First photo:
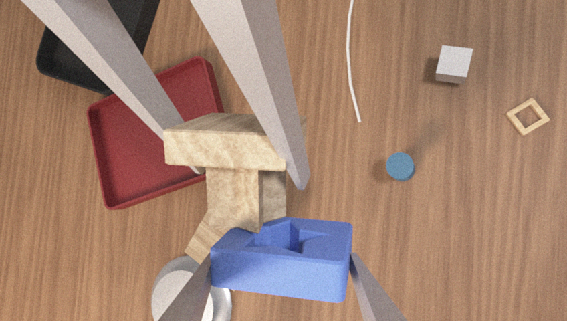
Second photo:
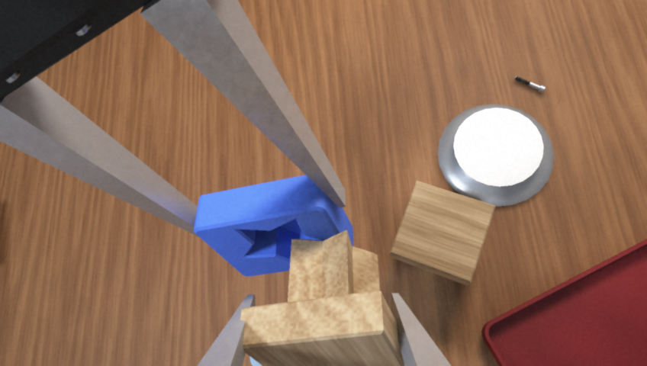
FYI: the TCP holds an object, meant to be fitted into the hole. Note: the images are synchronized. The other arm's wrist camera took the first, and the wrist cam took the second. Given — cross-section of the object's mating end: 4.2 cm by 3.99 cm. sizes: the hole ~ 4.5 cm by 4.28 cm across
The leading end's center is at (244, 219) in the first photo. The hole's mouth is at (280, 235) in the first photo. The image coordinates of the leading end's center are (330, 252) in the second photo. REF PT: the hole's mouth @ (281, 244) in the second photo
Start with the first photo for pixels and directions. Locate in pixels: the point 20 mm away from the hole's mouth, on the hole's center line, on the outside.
(281, 196)
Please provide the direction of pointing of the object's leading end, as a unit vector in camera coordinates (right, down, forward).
[0.00, 0.97, 0.26]
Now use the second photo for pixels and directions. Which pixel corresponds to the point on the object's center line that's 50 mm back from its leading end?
(330, 358)
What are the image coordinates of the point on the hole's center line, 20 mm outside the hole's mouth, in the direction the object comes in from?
(280, 283)
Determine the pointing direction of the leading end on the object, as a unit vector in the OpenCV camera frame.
[0.02, -0.78, 0.62]
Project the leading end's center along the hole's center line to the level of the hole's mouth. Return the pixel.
(330, 245)
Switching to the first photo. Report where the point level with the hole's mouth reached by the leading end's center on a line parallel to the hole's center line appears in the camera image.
(244, 225)
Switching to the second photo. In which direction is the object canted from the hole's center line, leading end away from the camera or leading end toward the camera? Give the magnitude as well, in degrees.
away, 4°
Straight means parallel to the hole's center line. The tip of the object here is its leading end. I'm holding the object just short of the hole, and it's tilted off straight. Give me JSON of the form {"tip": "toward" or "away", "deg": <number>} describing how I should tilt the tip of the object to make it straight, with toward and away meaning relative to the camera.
{"tip": "toward", "deg": 4}
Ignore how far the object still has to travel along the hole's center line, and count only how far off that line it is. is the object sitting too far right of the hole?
yes
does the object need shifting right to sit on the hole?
no
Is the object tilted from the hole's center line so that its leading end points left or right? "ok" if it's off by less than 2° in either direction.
ok
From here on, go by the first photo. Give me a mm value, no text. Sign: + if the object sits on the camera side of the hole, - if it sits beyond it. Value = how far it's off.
-14.1
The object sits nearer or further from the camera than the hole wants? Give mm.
Further, 14.1 mm.
